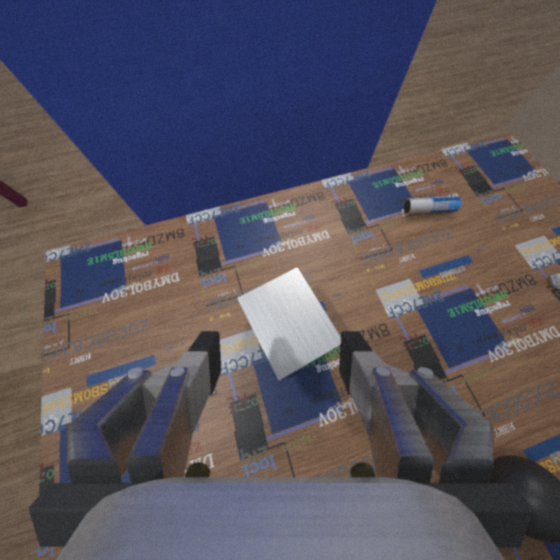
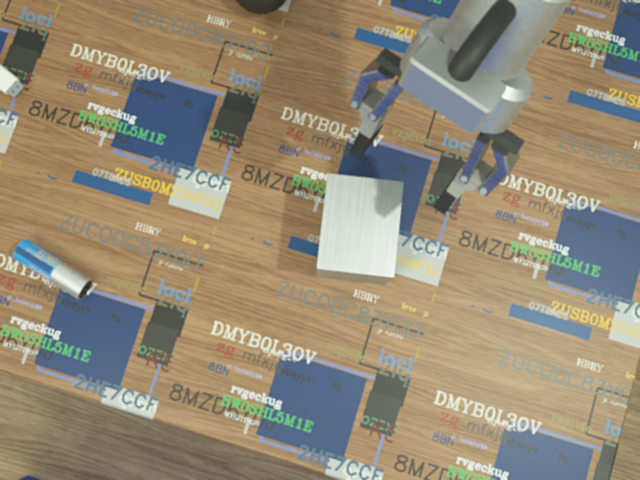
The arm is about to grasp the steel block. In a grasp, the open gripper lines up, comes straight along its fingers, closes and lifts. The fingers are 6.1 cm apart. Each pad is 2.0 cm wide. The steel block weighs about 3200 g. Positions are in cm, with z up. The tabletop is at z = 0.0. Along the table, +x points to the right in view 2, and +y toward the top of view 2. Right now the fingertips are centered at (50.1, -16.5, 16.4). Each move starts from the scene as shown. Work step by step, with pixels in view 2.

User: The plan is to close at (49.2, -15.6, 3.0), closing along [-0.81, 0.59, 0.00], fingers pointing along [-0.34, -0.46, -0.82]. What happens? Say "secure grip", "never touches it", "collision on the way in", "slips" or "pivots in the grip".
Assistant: Open fingertips: (348, 175) and (404, 215)
Their height above the table: 3.0 cm
Way in: clear.
The fingers overlap it by 3.2 cm from their tips.
They meet a corner or a slope.
That's too steep for friction to hold.
Answer: slips

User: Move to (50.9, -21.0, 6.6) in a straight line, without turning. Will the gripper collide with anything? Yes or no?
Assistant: Path of the gripper's tip: (402, 173) to (401, 252)
Height above the table: 16.4 cm to 6.6 cm
After 8.1 cm, a finger hits the steel block at (367, 199).
Answer: Yes

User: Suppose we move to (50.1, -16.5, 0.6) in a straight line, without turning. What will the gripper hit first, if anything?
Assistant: Path of the gripper's tip: (402, 173) to (384, 211)
Height above the table: 16.4 cm to 0.6 cm
After 8.2 cm, a finger hits the steel block at (358, 177).
Answer: The steel block
